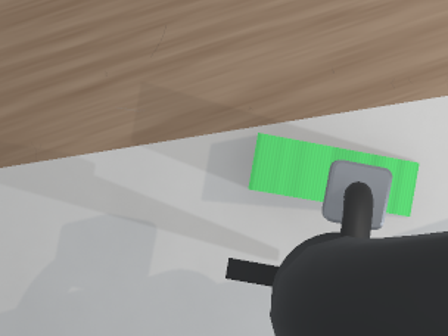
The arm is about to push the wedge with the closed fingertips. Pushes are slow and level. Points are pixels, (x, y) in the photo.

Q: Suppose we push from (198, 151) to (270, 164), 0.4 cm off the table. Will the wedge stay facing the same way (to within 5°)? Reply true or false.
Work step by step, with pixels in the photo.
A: In the photo, it goes mostly right.
The center of mass is at (312, 171).
The push's line passes through the center of mass.
Pushing right, through the center of mass, slides it with almost no turn.
Answer: true
